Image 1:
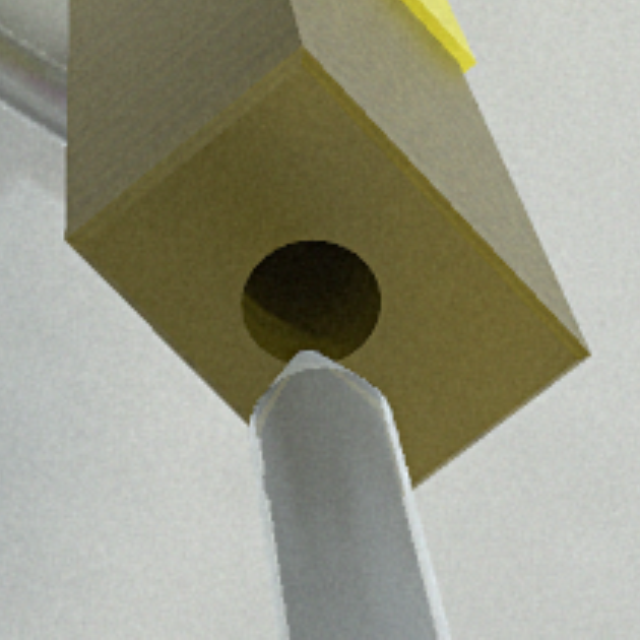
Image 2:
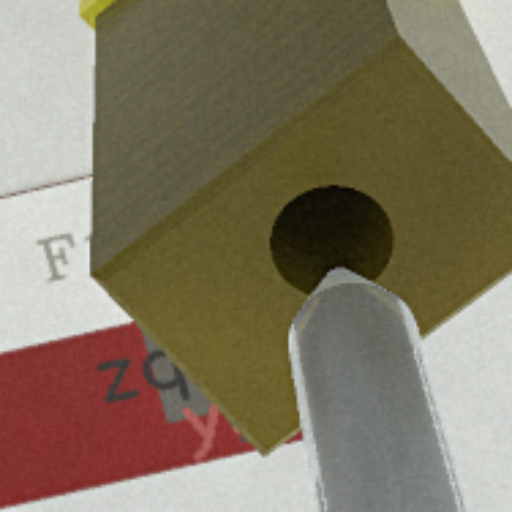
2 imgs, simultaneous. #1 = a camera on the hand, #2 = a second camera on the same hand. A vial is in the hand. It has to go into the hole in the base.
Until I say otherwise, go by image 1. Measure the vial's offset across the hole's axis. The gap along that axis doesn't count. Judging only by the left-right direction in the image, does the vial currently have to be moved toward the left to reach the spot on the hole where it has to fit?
No
